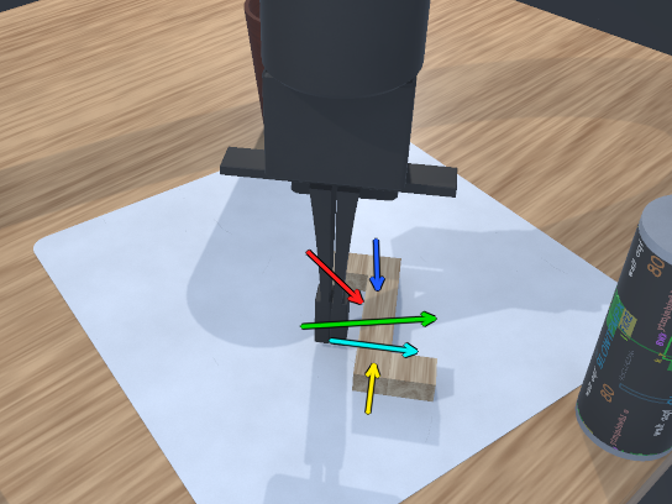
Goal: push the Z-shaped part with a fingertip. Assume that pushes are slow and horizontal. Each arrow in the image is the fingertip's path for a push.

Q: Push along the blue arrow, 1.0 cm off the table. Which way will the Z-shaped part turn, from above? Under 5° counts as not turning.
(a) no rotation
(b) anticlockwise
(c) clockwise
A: a
